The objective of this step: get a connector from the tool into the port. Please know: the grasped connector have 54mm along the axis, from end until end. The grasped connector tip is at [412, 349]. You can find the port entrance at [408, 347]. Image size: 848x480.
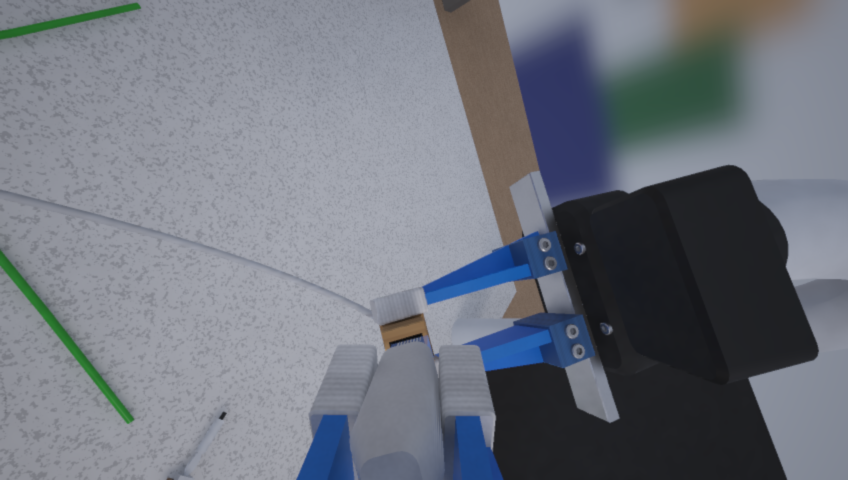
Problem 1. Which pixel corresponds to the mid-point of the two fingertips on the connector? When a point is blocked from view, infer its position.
[408, 376]
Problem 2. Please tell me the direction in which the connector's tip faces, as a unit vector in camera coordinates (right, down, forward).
[0.01, 0.00, 1.00]
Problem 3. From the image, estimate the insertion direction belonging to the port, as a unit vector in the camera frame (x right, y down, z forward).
[-0.08, 0.15, 0.99]
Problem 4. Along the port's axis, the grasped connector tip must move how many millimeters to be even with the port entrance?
Can't tell exactly when looking along the axis: roughly 9 to 22 mm. A look from the side would help.
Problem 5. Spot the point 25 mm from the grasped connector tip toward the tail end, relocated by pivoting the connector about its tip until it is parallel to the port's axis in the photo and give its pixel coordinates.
[417, 370]
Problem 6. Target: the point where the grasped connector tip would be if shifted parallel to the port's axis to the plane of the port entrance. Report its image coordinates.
[410, 343]
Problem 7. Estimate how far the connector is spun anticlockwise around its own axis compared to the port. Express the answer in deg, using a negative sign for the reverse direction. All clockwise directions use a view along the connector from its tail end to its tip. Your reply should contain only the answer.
0
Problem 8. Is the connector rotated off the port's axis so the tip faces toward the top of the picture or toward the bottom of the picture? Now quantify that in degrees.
Up, 9°
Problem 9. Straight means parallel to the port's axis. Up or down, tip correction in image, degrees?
Down 9°
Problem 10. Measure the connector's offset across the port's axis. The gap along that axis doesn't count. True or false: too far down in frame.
False
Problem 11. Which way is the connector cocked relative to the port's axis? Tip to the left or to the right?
Right
